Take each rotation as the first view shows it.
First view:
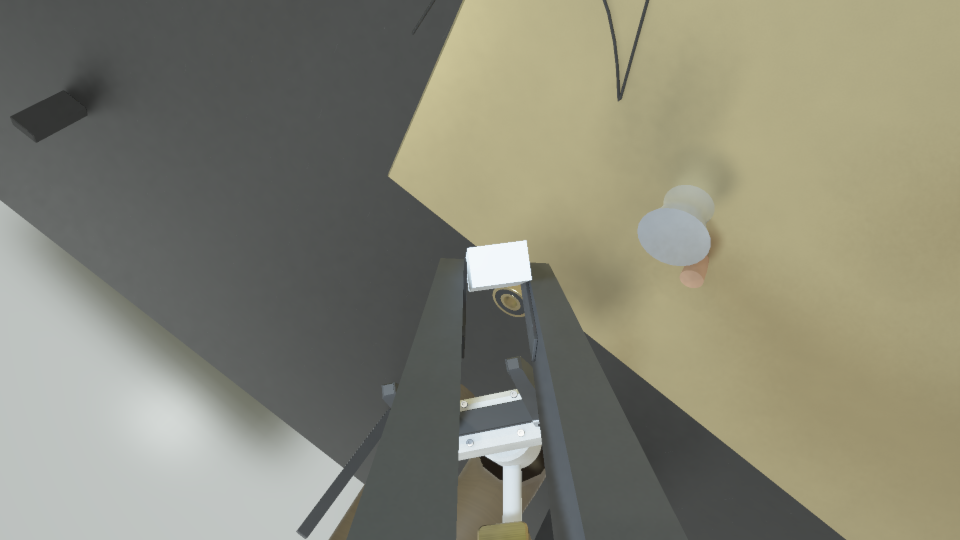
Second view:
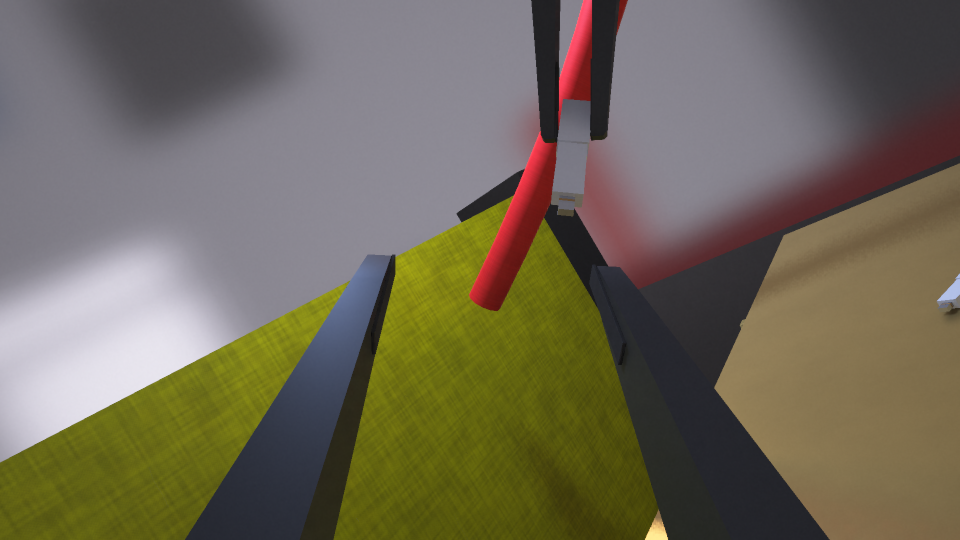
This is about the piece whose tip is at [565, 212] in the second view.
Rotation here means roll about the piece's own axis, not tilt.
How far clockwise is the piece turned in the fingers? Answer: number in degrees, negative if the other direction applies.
-10
